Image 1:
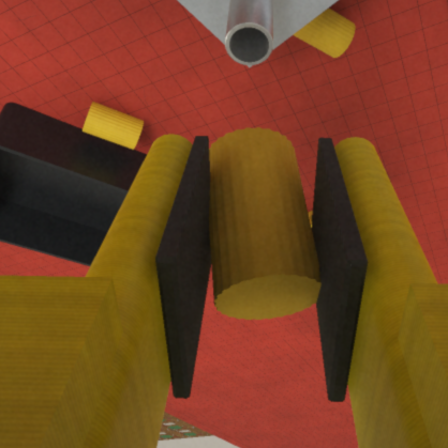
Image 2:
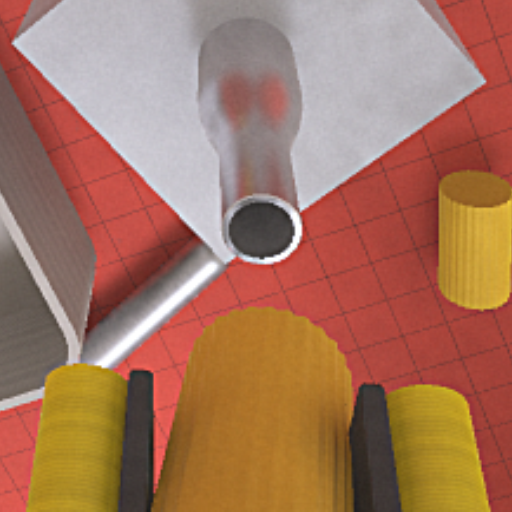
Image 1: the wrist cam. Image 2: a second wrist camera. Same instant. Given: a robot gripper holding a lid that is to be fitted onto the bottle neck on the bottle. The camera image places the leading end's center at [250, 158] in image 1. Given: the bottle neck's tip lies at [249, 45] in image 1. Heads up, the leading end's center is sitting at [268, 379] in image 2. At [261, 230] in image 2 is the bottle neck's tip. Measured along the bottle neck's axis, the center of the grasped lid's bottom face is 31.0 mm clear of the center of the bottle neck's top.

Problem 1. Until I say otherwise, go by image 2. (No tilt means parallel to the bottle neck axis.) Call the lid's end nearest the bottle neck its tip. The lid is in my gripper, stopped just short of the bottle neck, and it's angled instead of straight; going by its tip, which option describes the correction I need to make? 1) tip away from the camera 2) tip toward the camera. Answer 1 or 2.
2

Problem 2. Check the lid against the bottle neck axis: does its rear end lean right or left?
left

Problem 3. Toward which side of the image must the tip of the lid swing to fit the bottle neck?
Left
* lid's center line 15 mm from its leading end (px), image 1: [259, 229]
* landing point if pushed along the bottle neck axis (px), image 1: [254, 58]
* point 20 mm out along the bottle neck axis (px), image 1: [245, 104]
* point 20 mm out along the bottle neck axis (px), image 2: [271, 334]
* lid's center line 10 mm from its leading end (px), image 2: [260, 451]
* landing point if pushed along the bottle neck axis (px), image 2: [254, 207]

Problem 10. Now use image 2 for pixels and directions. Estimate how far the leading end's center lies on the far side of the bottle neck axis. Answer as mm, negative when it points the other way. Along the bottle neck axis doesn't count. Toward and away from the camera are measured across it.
-4

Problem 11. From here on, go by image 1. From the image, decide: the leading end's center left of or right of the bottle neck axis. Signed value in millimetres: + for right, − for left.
1

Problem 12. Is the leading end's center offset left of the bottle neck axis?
no
